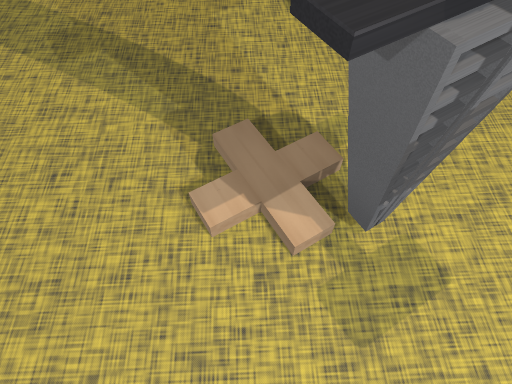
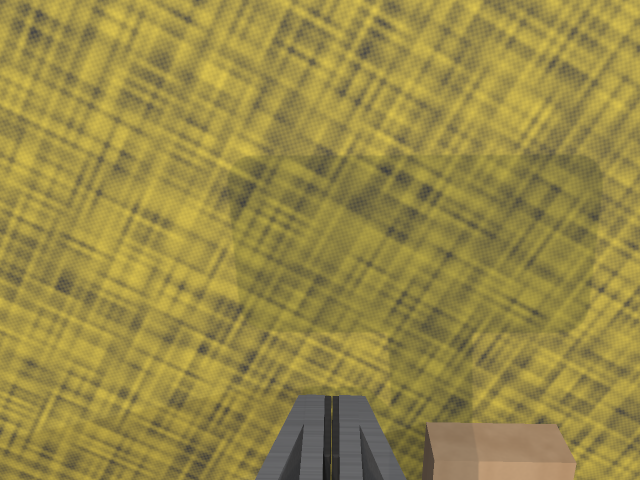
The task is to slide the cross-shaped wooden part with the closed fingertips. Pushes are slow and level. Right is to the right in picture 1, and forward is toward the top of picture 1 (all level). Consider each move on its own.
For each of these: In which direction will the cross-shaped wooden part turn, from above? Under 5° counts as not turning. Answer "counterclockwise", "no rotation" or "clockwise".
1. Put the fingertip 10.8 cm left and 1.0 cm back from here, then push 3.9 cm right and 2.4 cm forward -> no rotation
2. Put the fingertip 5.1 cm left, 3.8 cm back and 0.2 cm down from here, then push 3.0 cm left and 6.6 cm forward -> clockwise
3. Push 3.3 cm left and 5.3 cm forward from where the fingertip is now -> counterclockwise
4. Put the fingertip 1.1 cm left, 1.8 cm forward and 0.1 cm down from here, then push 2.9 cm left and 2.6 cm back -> clockwise
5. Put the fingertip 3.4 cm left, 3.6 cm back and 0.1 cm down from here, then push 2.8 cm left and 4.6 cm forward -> clockwise
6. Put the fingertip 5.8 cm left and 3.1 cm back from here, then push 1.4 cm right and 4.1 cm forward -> counterclockwise
